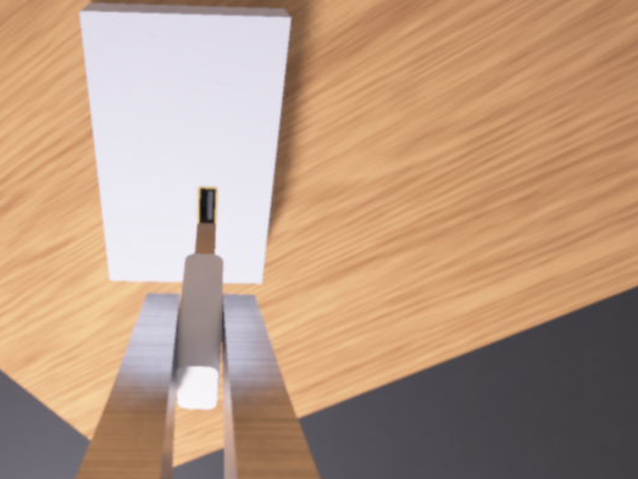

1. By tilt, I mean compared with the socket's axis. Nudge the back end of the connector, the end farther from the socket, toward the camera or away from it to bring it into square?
Toward the camera

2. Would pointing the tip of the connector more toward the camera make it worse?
Yes

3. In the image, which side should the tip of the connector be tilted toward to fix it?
Left

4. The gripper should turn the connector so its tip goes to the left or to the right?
So the tip goes to the left.

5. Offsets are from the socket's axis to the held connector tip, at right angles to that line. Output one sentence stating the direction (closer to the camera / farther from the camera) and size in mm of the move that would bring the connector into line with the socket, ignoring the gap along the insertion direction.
Move it 10.8 mm farther from the camera.

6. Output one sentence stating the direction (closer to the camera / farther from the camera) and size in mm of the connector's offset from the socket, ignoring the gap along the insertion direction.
The connector is 10.8 mm closer to the camera.
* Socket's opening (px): (207, 206)
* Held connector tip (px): (206, 242)
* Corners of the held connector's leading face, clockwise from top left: (196, 222), (216, 223), (215, 261), (196, 261)
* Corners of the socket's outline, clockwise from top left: (199, 187), (216, 188), (214, 224), (198, 224)
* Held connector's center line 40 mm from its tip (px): (197, 388)
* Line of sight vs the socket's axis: 28°

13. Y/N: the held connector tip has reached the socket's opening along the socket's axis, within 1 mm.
No
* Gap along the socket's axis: 38.9 mm
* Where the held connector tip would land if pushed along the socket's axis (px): (206, 173)
